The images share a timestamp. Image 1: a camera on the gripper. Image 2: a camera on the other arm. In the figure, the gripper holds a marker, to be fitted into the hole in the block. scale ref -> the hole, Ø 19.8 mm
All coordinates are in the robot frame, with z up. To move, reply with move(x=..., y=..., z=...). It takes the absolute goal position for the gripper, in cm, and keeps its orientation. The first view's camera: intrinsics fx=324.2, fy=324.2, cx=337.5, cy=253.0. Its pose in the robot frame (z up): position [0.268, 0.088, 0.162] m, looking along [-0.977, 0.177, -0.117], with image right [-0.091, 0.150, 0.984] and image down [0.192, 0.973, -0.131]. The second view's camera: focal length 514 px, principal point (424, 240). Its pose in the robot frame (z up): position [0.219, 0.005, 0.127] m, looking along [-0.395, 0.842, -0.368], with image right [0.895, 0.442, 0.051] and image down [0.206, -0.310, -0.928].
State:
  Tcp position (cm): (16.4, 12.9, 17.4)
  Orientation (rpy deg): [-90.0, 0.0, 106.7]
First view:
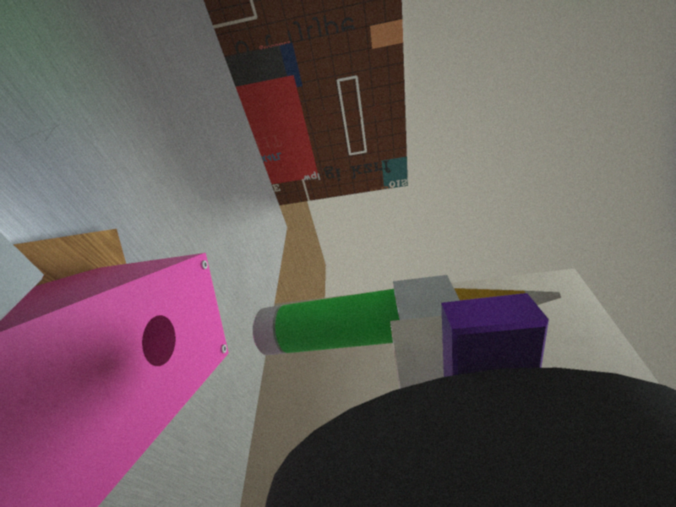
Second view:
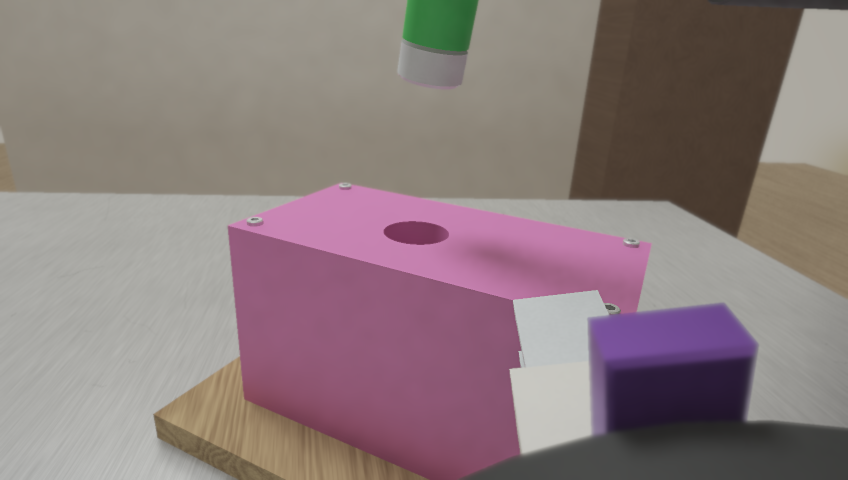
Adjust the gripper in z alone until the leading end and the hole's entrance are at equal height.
move(x=16.4, y=12.9, z=13.0)
